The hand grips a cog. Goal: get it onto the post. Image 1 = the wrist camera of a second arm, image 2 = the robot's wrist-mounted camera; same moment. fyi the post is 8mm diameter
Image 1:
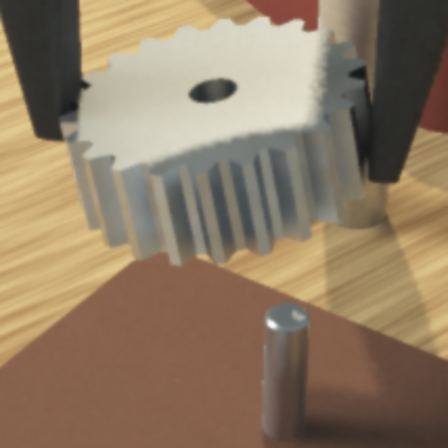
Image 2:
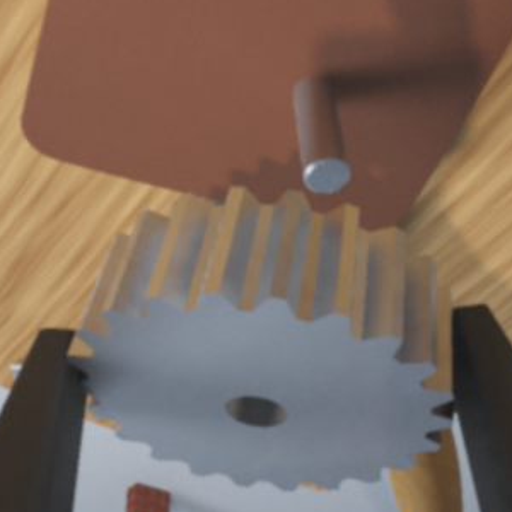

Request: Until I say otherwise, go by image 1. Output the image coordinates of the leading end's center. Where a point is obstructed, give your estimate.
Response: (231, 177)

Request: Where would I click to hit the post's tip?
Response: (287, 315)

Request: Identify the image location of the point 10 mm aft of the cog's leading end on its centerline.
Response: (220, 127)

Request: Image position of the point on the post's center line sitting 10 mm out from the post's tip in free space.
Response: (289, 269)

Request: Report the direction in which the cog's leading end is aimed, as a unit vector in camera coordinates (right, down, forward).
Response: [0.13, 0.85, 0.51]

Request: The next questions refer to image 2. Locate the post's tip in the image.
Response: (327, 178)

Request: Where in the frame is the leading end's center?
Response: (274, 313)

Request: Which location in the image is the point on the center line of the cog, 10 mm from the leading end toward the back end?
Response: (264, 369)

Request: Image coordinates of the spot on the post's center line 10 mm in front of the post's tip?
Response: (333, 219)

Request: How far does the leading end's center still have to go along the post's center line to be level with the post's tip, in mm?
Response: 28.0 mm

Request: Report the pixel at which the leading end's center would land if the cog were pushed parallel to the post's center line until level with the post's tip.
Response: (265, 185)

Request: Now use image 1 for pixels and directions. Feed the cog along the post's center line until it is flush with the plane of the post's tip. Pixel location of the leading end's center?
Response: (228, 309)

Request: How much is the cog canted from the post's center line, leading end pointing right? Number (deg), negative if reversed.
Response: 11

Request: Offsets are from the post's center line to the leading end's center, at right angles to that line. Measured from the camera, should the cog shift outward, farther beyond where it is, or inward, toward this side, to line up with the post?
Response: Inward
